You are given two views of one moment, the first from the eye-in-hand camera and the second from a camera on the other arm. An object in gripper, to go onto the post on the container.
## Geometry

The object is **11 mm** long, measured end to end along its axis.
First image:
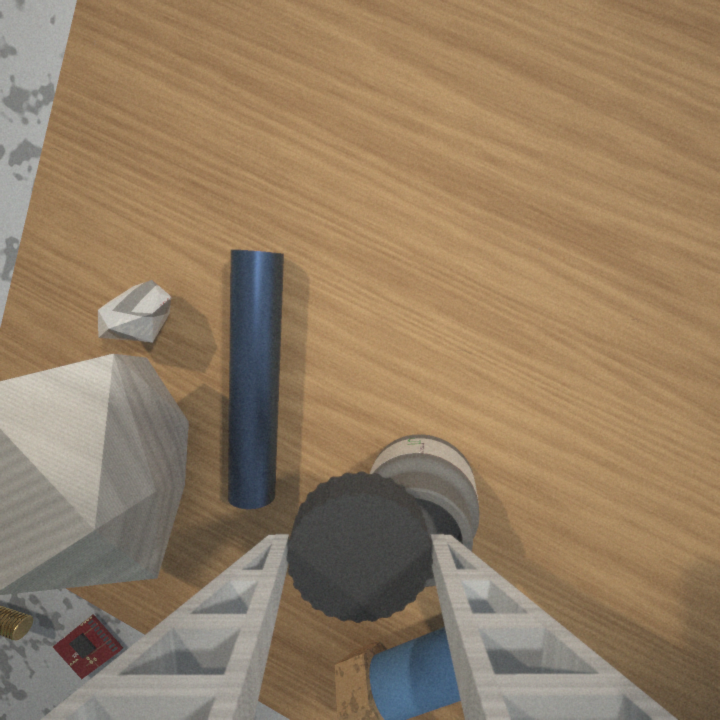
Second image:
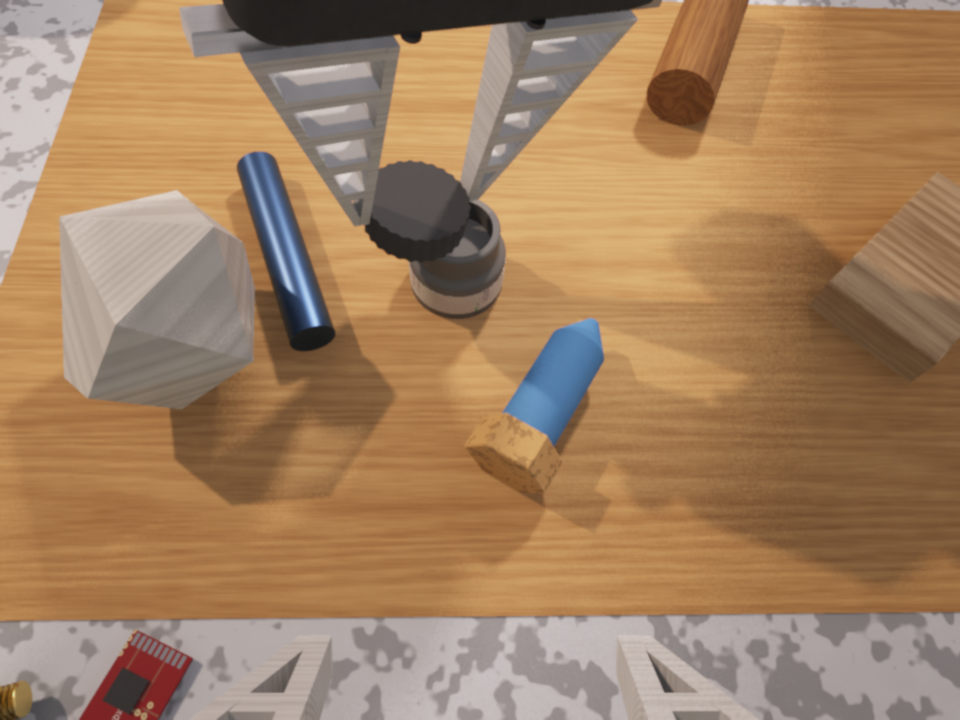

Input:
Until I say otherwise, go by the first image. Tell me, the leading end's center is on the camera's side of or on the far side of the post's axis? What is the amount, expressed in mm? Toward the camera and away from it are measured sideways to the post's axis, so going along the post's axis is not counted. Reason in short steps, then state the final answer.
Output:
The first image: leading end at (359, 532), post at (416, 539)
The second image: leading end at (413, 221), post at (457, 227)
Let g be the gap along the axis, d the offset away from the first image's camera, and s the offset to the right in the first image
s ≈ -15.3 mm
In the first image it looks 0.4 mm out along the axis: 0.56 g + 0.82 d + 0.09 s = 0.4
In the second image it looks 1.6 mm out along the axis: 0.61 g - 0.76 d + 0.23 s = 1.6
Solving: g = 6.0 mm, d = -1.9 mm
=> Camera's side, 1.9 mm
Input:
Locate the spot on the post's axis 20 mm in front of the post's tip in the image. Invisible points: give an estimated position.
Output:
(411, 591)
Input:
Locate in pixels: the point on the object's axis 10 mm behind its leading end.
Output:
(359, 557)
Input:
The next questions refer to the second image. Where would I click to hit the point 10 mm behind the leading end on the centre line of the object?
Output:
(417, 201)
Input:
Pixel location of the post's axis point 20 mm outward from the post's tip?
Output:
(458, 190)
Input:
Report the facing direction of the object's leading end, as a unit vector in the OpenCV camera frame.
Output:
[-0.21, 0.52, 0.83]
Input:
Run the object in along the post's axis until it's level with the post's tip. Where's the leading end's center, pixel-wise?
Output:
(414, 232)
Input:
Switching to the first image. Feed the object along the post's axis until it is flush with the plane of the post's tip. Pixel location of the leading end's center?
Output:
(363, 520)
